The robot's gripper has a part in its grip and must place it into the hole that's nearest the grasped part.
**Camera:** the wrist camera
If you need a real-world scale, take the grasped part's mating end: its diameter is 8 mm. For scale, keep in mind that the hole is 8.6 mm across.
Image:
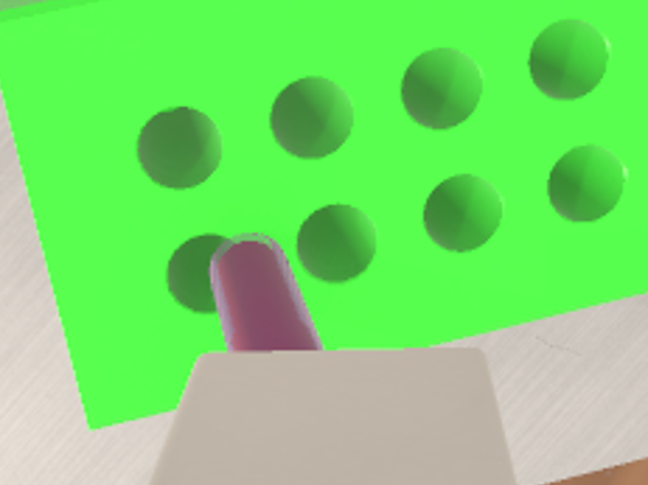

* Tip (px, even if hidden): x=247, y=266
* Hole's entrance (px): x=209, y=274
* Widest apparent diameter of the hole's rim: 83 px
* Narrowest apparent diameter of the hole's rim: 77 px
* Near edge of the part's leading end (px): x=238, y=234
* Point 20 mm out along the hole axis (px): x=228, y=349
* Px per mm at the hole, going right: 9.7
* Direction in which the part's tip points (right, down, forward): [-0.15, -0.26, 0.96]
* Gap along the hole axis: 2.1 mm
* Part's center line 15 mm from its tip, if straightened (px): x=266, y=320
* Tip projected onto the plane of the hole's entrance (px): x=245, y=259
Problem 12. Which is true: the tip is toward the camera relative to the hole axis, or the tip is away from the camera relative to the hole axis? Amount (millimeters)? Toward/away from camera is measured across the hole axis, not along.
Toward, 0.3 mm
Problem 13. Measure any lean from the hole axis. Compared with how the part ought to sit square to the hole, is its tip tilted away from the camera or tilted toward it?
Toward it
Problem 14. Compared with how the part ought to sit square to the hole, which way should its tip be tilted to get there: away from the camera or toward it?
Away from the camera
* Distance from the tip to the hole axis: 4.0 mm
